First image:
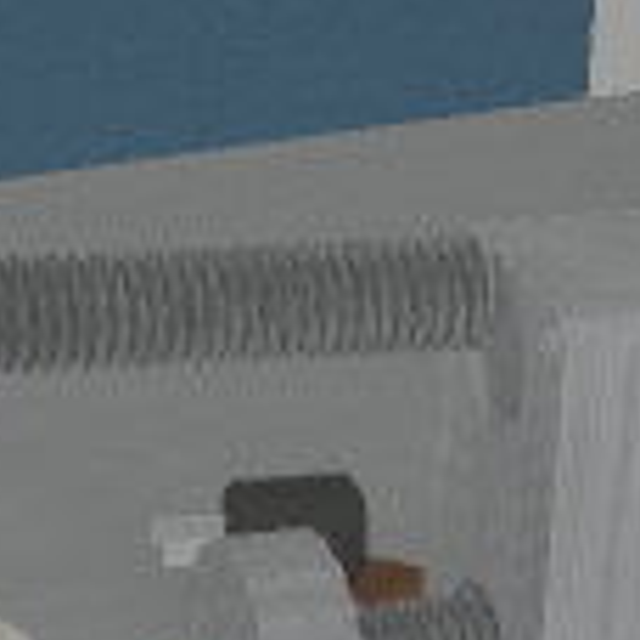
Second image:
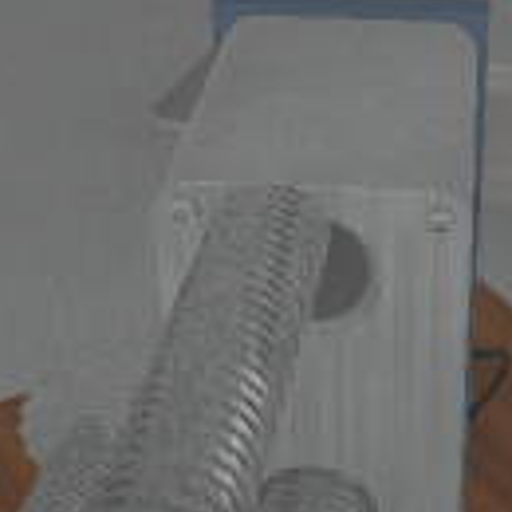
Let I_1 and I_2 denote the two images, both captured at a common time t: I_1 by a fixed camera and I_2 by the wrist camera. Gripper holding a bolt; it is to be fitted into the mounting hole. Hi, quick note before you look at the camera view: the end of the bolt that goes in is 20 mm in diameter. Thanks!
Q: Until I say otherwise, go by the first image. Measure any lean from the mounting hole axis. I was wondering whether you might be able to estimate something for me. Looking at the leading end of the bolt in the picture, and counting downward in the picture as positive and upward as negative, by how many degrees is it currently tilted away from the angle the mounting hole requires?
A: +2°
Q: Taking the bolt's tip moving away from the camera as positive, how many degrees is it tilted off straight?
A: -2°
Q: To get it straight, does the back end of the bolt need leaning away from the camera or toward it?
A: Toward the camera
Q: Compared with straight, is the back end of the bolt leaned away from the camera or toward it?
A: Away from the camera
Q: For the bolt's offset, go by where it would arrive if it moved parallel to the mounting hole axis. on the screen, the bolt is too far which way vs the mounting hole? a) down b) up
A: b
